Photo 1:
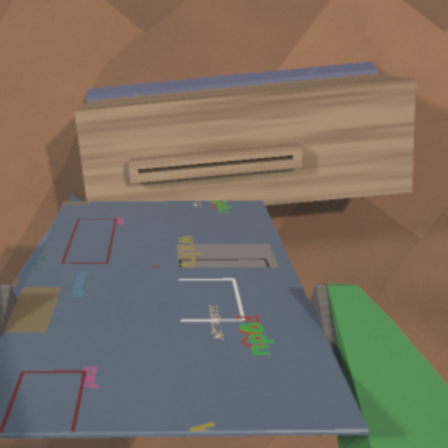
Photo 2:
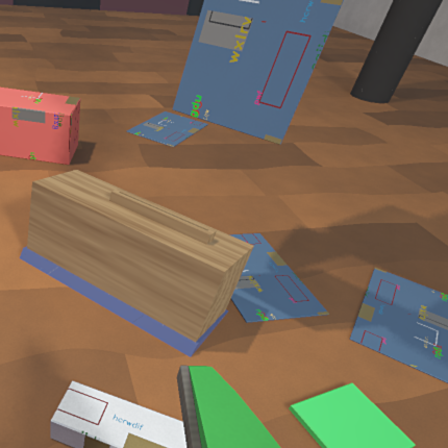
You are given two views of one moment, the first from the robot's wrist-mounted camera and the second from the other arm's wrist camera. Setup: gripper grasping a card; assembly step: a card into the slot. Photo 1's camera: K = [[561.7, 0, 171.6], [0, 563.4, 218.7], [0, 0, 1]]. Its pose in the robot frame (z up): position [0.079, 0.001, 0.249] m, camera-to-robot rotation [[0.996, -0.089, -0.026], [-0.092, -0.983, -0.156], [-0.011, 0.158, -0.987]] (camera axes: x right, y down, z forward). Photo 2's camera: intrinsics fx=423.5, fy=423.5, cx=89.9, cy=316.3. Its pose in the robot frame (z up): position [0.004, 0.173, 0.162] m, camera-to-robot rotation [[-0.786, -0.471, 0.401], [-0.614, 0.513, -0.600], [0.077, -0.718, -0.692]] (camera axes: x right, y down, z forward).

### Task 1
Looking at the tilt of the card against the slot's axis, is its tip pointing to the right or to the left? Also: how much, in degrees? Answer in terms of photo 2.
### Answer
2° left
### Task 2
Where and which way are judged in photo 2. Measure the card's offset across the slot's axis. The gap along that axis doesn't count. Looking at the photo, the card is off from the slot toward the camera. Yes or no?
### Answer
Yes
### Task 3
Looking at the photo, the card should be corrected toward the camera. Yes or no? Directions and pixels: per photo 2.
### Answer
No
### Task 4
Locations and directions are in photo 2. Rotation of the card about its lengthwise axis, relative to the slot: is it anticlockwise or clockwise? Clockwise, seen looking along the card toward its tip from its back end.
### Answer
Clockwise
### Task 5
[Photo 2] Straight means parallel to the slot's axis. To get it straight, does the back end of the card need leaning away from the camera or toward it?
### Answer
Toward the camera
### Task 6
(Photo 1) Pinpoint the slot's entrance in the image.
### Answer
x=215, y=164
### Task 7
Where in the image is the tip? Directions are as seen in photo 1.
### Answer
x=163, y=202
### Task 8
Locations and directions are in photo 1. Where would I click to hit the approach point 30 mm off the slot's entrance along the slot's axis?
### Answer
x=222, y=184
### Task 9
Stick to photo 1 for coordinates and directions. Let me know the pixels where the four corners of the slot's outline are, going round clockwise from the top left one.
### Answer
x=139, y=169, x=291, y=155, x=291, y=159, x=140, y=173
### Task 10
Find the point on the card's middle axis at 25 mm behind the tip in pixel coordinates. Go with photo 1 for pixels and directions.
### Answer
x=163, y=240
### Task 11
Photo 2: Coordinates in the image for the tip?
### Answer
x=222, y=126
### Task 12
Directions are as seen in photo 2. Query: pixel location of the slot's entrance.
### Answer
x=161, y=210
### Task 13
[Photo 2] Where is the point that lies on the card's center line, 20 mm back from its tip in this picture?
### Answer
x=241, y=75
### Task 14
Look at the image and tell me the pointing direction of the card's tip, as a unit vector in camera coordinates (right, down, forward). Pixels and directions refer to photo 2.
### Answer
[-0.21, 0.82, 0.53]
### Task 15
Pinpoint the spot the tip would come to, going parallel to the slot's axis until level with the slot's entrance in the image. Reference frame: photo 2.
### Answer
x=190, y=223
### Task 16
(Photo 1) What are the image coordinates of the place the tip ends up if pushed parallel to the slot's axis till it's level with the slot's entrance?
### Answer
x=165, y=167
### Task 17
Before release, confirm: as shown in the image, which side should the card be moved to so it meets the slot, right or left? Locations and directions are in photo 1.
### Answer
Right
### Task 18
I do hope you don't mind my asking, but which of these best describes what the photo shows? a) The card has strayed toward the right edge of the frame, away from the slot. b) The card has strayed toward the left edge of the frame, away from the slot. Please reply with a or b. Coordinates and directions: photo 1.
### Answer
b
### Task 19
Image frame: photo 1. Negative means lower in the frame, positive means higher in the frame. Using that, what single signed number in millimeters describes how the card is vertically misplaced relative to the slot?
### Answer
-0.9 mm
